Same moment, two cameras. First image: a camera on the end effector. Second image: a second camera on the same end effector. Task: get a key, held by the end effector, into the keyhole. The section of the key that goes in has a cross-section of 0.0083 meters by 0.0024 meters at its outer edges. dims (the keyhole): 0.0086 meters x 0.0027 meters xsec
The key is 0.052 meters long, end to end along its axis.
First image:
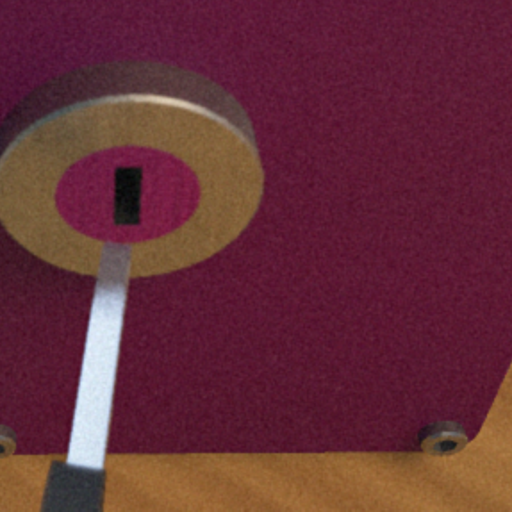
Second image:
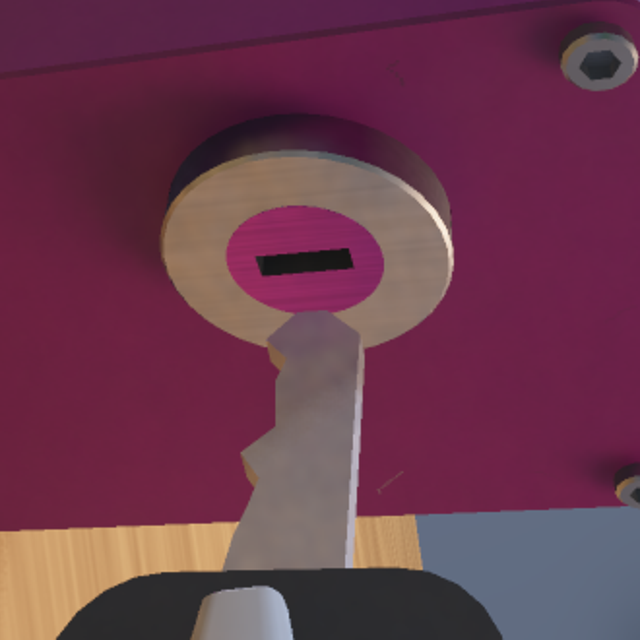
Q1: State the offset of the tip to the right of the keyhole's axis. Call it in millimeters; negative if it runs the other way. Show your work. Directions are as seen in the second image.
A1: Tip at (314, 322), keyhole at (304, 262)
Gap along the axis ≈ 7.9 mm
Pushed straight in, it lands at (319, 249)
Its miss has a component of 13.6 px to the right
Scale that way ≈ 11.15 px/mm
Offset = 13.6 / 11.15 = 1.2 mm
Answer: 1.2

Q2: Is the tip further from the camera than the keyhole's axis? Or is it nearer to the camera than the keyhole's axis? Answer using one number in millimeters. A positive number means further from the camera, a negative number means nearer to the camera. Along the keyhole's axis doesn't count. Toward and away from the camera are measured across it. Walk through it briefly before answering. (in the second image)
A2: The second image: tip at (314, 322), keyhole at (304, 262)
The first image: tip at (118, 252), keyhole at (127, 196)
Let g be the gap along the axis, d the offset away from the second image's camera, and s the offset to the right in the second image
s ≈ 1.2 mm
In the second image it looks 4.7 mm out along the axis: 0.76 g + 0.66 d - 0.01 s = 4.7
In the first image it looks -1.3 mm across the axis (right is positive): 0.94 d + 0.34 s = -1.3
Solving: g = 7.8 mm, d = -1.8 mm
Answer: -1.8

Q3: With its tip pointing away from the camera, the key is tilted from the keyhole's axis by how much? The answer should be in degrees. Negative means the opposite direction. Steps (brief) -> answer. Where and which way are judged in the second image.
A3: If it were straight, the key would be seen about 52° from end-on
It's seen about 42° from end-on
Its rear end leans 52 - 42 = 10° nearer to the camera, so its tip points further from the camera
Answer: 10

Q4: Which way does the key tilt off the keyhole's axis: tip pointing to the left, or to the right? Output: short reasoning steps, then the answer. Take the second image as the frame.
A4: Tip at (314, 322)
20 mm back along its center line: (289, 531)
If it were straight, that would be at (299, 564)
The difference has a component of 12.0 px to the left
At about 14.79 px/mm, that's 12.0 / 14.79 = 0.8 mm
Its rear end leans asin(0.8 / 20) = 2° that way, so its tip points to the right
Answer: right

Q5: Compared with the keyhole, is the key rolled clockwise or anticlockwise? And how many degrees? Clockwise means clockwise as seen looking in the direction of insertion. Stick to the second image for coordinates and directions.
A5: 1 degree clockwise
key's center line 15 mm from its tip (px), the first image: (95, 407)
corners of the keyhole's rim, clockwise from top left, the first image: (114, 166), (143, 166), (139, 224), (112, 225)
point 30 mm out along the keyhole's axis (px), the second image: (278, 608)
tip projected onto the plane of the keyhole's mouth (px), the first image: (113, 185)
